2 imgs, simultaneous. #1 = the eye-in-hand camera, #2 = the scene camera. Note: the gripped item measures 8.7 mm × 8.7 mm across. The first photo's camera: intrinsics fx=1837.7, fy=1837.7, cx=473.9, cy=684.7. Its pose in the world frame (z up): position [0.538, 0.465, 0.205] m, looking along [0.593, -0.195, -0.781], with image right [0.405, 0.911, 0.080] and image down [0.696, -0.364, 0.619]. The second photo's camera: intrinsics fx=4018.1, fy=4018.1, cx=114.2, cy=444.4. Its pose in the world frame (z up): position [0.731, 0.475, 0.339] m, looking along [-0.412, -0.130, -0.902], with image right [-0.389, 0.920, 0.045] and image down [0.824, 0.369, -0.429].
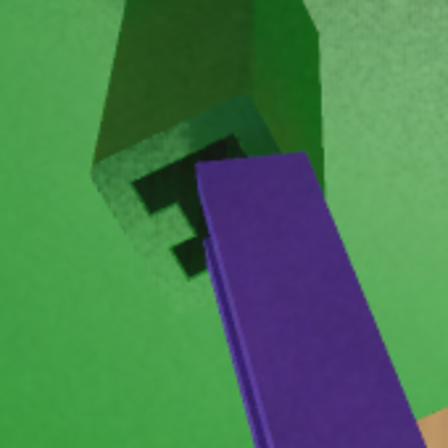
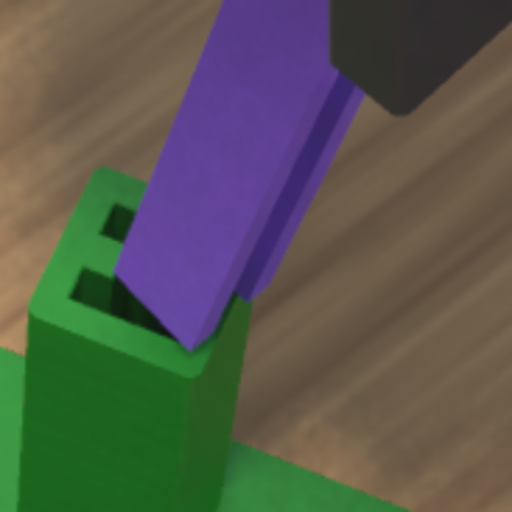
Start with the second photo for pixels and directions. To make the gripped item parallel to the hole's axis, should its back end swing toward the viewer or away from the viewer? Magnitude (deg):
4° away
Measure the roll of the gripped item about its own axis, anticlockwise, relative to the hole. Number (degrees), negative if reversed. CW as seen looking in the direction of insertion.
-23
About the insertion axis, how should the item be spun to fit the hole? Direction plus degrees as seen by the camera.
CCW 23°
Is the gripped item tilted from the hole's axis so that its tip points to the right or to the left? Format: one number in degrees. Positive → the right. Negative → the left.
-7
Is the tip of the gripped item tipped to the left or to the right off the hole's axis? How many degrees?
7° left
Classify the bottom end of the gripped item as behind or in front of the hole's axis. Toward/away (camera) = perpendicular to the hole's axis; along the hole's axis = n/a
in front
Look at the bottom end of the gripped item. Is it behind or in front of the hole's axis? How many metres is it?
0.0016 m in front
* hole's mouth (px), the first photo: (210, 208)
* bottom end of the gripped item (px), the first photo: (255, 208)
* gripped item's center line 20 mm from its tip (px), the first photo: (291, 317)
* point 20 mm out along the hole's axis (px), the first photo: (201, 323)
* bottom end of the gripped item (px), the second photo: (190, 280)
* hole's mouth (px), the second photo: (146, 270)
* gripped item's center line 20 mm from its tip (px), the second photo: (238, 175)
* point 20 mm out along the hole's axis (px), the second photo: (160, 143)
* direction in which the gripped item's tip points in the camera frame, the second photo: [-0.16, 0.34, 0.93]
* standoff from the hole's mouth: 0.0024 m
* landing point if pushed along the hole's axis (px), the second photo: (188, 294)
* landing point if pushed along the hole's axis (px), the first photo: (255, 195)
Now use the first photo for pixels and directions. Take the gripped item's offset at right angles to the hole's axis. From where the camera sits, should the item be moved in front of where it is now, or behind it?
behind
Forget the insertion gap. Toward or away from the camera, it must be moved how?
Away from the camera
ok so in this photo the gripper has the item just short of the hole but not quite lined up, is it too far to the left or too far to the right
too far to the right
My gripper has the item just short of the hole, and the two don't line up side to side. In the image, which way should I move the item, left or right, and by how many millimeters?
Left, 3.5 mm
